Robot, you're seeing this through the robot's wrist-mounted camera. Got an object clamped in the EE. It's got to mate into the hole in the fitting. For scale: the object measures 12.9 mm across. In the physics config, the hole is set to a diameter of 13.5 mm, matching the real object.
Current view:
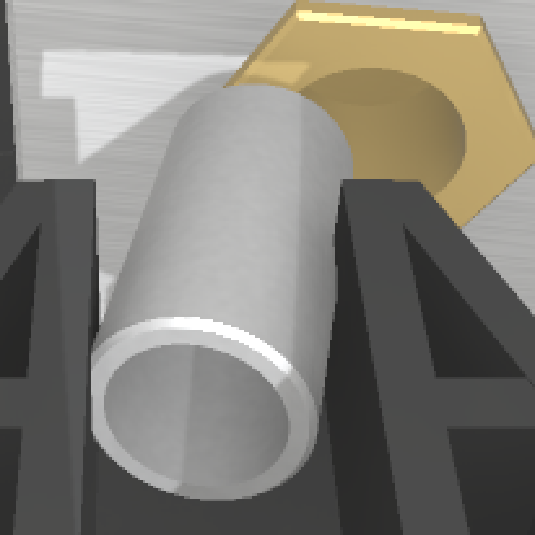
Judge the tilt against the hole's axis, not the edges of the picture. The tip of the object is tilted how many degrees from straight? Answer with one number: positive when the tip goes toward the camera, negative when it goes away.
-8.0°

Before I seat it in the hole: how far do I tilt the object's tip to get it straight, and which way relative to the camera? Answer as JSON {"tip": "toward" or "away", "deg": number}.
{"tip": "toward", "deg": 8.0}

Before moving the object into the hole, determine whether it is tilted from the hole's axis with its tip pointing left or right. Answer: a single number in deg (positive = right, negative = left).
4.4

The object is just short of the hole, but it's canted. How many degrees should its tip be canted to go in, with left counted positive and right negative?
+4.4°

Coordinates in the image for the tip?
[259, 165]

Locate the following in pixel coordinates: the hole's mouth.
[368, 144]

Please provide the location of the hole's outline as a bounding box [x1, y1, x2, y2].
[273, 67, 466, 214]

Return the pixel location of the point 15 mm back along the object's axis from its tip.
[225, 298]

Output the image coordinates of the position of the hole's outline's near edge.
[374, 67]

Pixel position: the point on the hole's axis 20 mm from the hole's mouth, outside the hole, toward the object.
[370, 360]

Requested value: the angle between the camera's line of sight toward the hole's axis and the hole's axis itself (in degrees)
39.5

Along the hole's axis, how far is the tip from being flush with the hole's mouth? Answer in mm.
3.3 mm

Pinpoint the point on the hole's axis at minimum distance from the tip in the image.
[369, 174]

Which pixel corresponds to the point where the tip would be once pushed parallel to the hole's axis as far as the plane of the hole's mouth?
[262, 135]

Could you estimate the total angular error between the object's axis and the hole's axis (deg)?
9.1
